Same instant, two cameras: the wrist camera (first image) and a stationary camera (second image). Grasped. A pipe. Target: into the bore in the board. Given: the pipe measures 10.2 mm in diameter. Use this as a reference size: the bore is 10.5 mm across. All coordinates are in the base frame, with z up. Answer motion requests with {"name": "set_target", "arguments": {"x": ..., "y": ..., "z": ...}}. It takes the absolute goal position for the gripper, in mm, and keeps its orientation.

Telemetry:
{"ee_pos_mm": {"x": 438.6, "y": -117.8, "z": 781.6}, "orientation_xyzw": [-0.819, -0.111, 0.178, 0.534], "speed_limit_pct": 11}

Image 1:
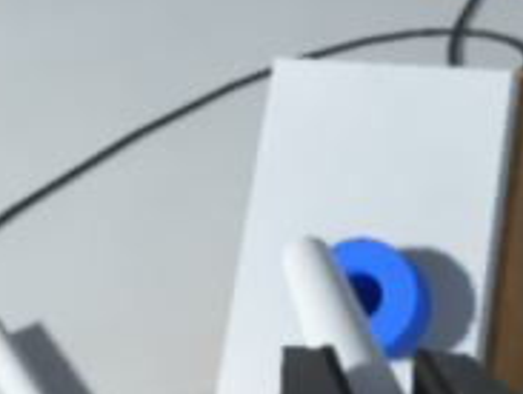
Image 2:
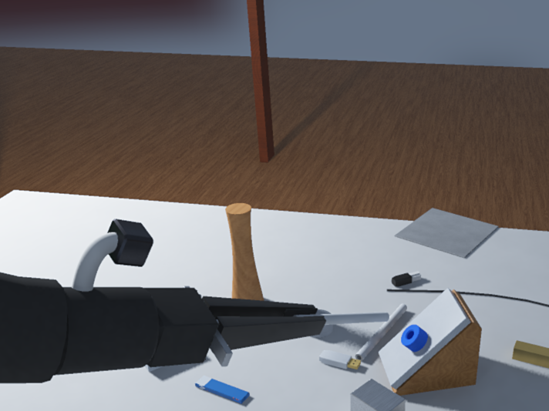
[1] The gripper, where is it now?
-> {"x": 438.6, "y": -117.8, "z": 781.6}
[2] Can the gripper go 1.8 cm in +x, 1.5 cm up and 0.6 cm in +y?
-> {"name": "set_target", "arguments": {"x": 456.6, "y": -111.8, "z": 796.6}}
